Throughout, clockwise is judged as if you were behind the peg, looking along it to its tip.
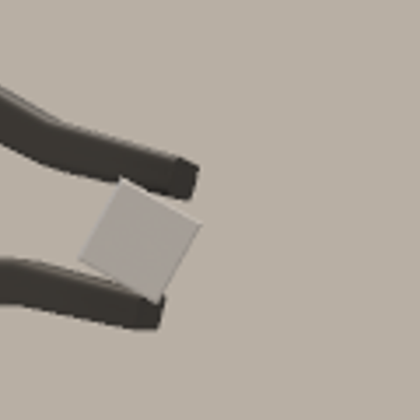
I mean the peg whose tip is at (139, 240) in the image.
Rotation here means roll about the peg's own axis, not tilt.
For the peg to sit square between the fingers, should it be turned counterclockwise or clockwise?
clockwise
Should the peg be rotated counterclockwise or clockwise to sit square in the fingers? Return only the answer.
clockwise
